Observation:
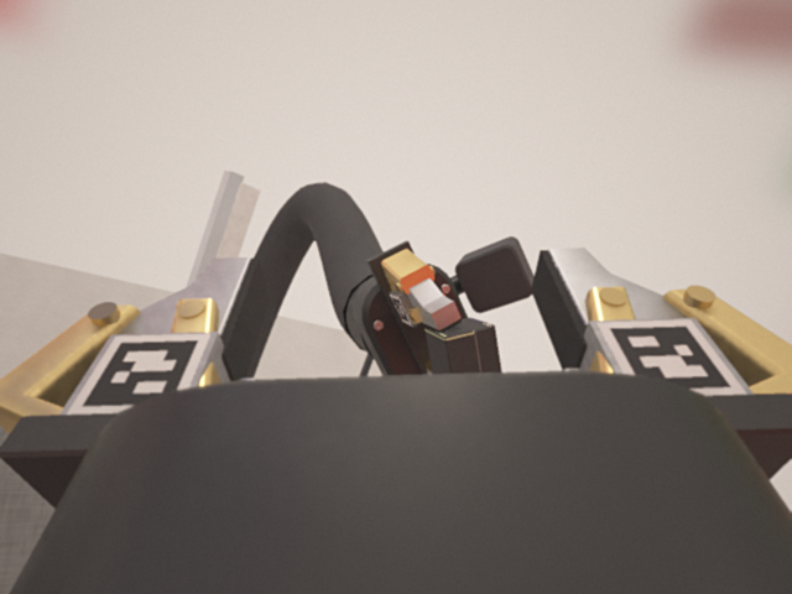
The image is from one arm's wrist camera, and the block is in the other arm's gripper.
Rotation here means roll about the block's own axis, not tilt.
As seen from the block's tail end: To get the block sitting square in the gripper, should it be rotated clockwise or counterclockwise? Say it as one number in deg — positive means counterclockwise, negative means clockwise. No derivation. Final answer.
-16

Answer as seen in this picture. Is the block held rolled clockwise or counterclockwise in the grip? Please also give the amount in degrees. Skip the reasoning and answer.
clockwise, 16°

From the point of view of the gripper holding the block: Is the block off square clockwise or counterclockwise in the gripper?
counterclockwise

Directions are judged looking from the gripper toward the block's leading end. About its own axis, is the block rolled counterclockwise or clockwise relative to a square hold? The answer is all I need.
counterclockwise

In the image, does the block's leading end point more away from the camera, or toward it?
toward
